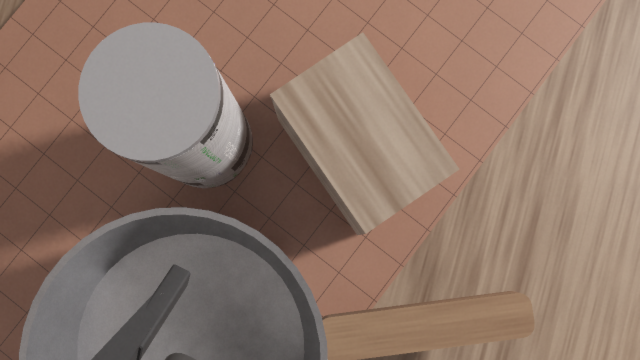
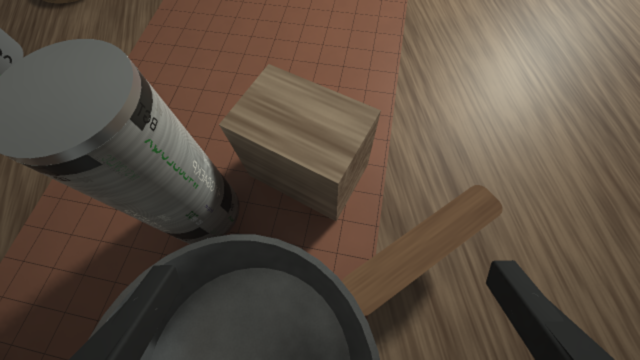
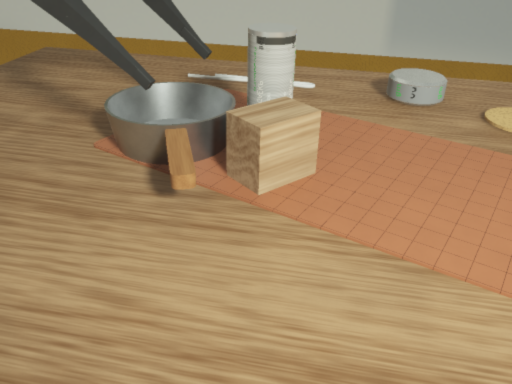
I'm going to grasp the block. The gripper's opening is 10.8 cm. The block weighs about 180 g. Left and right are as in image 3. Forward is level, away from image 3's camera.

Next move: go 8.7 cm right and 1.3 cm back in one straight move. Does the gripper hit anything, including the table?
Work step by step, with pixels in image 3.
Path of the gripper's tip: (182, 69) to (271, 74)
Height above the table: 10.5 cm to 10.5 cm
After 4.6 cm, a finger hits the can at (254, 54).
Answer: Yes
